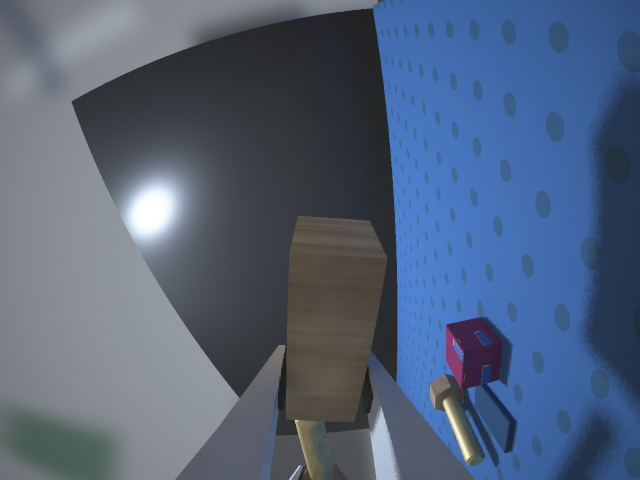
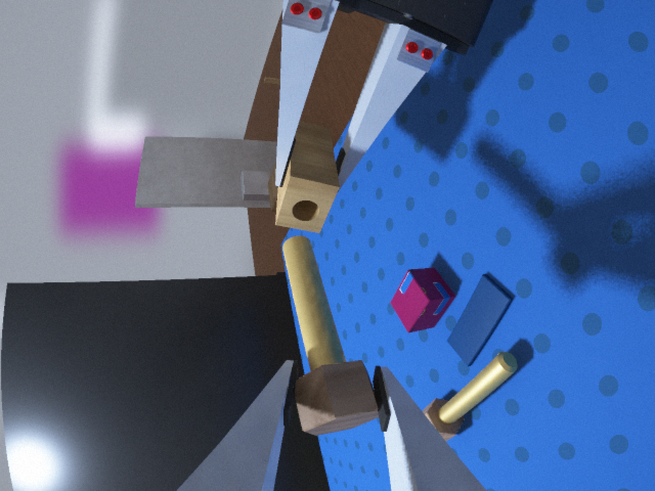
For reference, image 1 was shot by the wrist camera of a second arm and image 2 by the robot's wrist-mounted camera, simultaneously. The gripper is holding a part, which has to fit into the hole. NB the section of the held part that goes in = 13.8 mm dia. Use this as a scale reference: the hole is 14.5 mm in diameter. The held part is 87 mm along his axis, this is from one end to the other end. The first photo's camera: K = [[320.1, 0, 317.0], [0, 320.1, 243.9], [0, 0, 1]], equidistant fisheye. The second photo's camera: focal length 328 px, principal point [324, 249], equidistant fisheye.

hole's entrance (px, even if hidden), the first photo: [321, 385]
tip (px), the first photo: [308, 414]
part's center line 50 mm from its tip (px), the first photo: [319, 465]
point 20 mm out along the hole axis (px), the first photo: [318, 414]
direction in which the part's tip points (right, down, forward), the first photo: [-0.11, -0.94, -0.33]
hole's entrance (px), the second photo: [305, 210]
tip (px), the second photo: [296, 242]
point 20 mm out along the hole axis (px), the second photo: [306, 237]
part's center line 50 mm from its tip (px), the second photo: [319, 334]
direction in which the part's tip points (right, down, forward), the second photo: [-0.24, -0.73, 0.64]
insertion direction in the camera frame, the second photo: [-0.06, -0.73, 0.68]
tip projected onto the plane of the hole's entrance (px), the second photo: [296, 212]
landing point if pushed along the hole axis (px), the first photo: [310, 381]
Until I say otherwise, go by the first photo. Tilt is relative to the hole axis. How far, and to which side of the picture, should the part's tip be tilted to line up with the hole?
10° to the right
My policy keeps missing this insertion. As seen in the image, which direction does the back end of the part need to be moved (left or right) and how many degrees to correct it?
Left, 10 degrees
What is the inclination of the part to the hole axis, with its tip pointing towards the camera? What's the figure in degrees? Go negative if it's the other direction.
-1
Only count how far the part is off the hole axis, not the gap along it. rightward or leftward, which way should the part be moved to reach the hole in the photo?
rightward
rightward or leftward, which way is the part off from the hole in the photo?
leftward
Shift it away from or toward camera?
Toward
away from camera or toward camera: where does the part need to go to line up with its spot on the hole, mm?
toward camera, 2 mm
